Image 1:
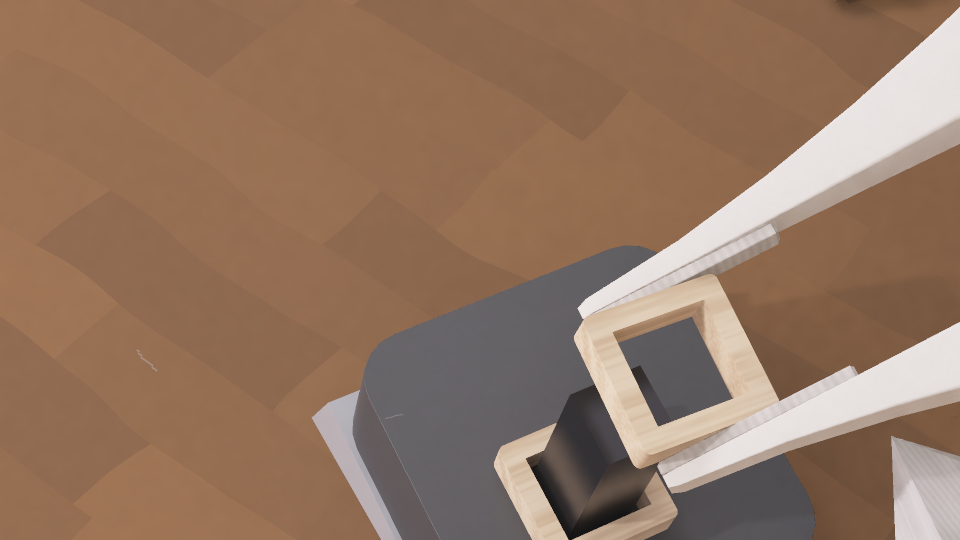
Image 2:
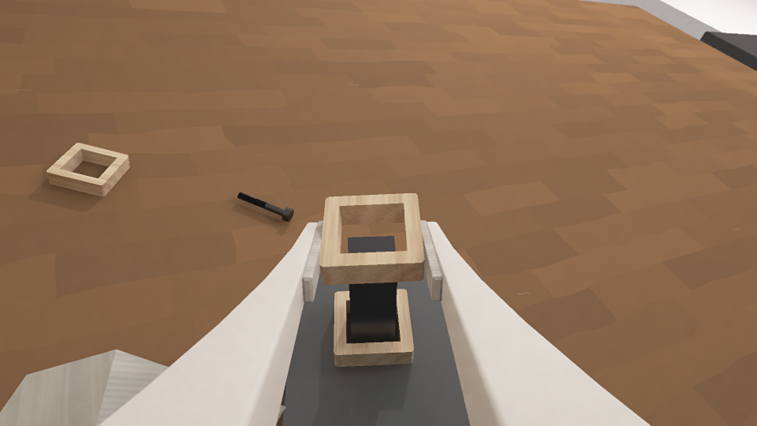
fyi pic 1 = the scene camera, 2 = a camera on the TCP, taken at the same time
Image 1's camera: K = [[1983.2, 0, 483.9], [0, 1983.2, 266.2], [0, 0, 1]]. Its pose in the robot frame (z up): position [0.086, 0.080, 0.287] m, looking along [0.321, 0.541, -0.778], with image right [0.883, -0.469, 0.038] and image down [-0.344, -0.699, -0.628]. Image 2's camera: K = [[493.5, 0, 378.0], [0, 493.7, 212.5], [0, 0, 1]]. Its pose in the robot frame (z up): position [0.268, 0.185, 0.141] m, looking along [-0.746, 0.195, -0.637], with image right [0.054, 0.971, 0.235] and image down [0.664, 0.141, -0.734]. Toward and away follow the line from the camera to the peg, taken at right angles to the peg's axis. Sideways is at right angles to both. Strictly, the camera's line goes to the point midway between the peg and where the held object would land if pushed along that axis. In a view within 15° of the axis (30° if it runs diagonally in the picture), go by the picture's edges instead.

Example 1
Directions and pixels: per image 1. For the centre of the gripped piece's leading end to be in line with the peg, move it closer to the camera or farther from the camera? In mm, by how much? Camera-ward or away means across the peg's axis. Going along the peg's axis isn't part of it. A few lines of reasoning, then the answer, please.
Image 1: leading end at (669, 378), peg at (624, 414)
Image 2: leading end at (373, 246), peg at (372, 253)
Let g be the gap along the axis, d the offset away from image 1's camera, and s the offset to the right in image 1
s ≈ 3.0 mm
In image 1 it looks 7.4 mm out along the axis: 0.44 g + 0.9 d - 0.01 s = 7.4
In image 2 it looks 1.5 mm out along the axis: 0.69 g - 0.58 d - 0.44 s = 1.5
Solving: g = 7.8 mm, d = 4.4 mm
So: 4.4 mm closer
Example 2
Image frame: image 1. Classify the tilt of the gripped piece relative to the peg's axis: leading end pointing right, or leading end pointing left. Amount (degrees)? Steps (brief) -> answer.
Leading end at (669, 378)
10 mm back along its center line: (689, 351)
If it were straight, that would be at (686, 348)
The difference has a component of 4.4 px right
At about 7.53 px/mm, that's 4.4 / 7.53 = 0.6 mm
Its rear end leans asin(0.6 / 10) = 3° that way, so its leading end points left
So: 3° left
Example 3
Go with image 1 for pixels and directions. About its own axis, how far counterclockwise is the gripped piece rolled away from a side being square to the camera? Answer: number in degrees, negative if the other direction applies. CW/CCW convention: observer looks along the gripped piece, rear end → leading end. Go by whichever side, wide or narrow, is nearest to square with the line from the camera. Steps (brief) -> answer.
Across its leading end, its midline runs from (637, 312) to (702, 445)
Square to the camera, that would run from (608, 332) to (730, 424)
So it's rolled about 30° clockwise
So: -30
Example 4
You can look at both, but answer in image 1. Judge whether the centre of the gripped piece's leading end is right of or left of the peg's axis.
right
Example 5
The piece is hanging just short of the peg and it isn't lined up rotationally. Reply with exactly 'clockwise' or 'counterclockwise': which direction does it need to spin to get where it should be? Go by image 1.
counterclockwise
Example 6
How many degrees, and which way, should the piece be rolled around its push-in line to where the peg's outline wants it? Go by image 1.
2° counterclockwise.
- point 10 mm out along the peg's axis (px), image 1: (639, 386)
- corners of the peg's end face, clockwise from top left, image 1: (570, 394), (640, 365), (679, 434), (608, 465)
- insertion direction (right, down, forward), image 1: [-0.15, 0.45, 0.88]
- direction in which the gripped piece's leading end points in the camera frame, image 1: [-0.19, 0.41, 0.89]
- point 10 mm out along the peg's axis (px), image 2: (371, 222)
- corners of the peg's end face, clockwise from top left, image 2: (347, 237), (394, 235), (397, 270), (348, 272)
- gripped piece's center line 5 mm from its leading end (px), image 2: (371, 230)
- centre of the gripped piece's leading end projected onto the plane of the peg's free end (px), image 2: (373, 270)
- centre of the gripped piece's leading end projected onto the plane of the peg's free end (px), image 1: (656, 400)
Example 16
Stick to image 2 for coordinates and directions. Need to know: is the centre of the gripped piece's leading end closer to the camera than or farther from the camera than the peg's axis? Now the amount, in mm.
5.4 mm closer
